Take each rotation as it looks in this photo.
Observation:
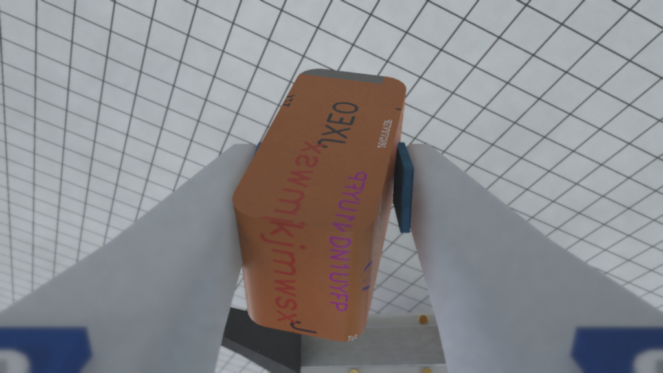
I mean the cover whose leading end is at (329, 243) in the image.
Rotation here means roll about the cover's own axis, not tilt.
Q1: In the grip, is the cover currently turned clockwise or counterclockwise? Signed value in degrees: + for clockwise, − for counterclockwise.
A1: 13
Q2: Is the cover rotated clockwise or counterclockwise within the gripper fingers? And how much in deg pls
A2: 13° clockwise
